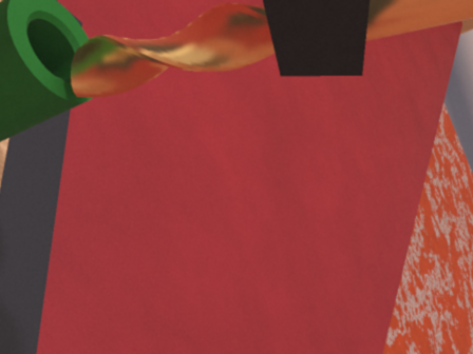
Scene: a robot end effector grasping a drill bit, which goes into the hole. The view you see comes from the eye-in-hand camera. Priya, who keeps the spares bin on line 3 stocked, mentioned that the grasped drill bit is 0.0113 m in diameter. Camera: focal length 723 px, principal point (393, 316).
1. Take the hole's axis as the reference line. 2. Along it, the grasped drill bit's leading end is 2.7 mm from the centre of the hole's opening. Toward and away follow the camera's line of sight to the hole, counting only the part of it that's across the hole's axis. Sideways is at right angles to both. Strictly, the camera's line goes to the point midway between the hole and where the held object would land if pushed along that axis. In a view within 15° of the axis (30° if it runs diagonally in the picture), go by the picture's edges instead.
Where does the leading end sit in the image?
(81, 71)

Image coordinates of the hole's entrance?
(57, 47)

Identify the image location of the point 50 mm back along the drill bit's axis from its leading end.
(303, 19)

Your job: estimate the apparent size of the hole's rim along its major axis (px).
70 px

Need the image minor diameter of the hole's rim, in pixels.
36 px

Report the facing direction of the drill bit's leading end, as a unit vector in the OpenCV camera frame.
[-0.93, 0.06, 0.36]

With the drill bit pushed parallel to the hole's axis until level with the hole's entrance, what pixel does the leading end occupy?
(71, 76)

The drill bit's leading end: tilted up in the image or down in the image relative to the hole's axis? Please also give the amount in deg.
Up, 9°

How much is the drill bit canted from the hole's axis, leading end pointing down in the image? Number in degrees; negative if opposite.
-9

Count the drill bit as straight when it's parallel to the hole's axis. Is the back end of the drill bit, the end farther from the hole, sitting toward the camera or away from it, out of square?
Toward the camera

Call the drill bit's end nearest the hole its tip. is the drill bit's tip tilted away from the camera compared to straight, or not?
yes

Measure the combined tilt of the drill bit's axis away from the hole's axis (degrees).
11°
